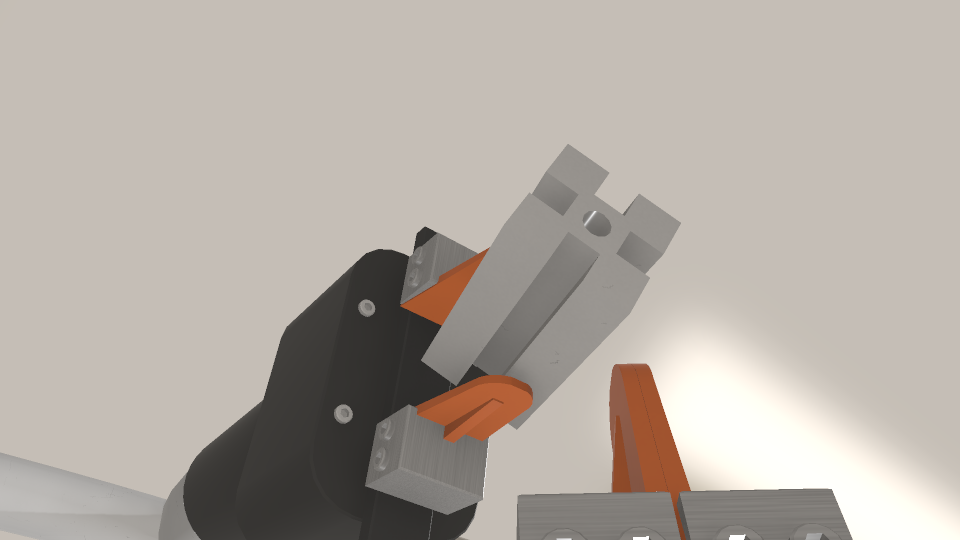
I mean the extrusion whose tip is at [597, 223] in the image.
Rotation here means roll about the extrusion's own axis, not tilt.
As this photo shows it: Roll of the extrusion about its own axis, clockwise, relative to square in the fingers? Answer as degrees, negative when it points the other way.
24

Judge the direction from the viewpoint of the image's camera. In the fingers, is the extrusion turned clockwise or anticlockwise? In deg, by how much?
Clockwise, 24 degrees

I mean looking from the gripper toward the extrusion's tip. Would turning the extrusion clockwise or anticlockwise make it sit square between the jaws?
Clockwise

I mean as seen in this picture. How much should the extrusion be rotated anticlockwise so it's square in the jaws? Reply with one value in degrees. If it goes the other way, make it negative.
24
